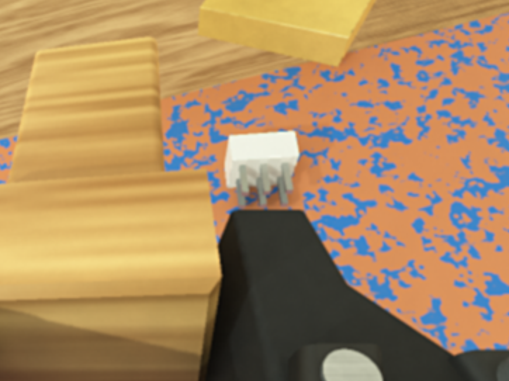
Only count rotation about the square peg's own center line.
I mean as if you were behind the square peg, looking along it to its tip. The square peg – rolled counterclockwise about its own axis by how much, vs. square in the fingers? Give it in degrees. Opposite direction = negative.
8.7
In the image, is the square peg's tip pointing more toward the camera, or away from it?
away
